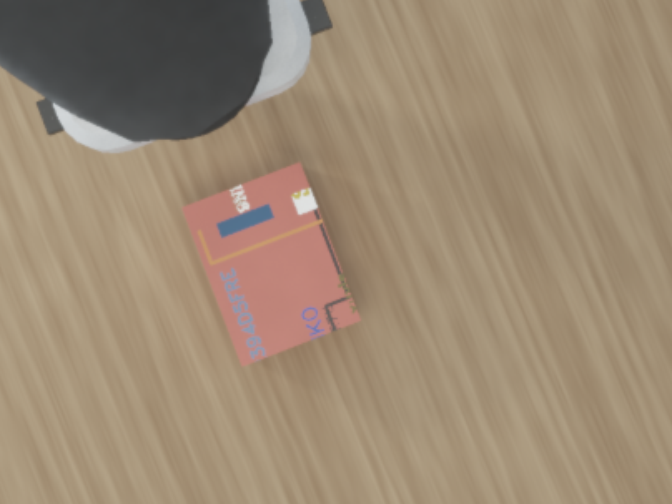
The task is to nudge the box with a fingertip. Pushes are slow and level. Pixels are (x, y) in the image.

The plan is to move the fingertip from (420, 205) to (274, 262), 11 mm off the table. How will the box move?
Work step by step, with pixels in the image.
In the image, it goes mostly left.
The center of mass is at (272, 262).
The push's line passes through the center of mass.
Pushing left, through the center of mass, slides it with almost no turn.
Answer: It slides along with almost no turn.
